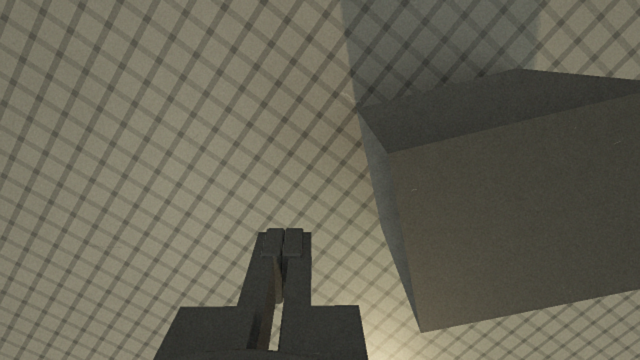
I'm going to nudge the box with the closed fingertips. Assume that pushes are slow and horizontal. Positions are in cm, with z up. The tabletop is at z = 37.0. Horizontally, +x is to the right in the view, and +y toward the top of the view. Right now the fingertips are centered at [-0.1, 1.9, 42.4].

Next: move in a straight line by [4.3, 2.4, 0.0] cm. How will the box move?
It slides, and turns clockwise by about 15° (seen from above).

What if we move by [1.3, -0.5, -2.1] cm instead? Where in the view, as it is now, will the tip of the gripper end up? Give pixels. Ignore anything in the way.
[321, 232]

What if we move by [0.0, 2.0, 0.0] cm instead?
[283, 198]
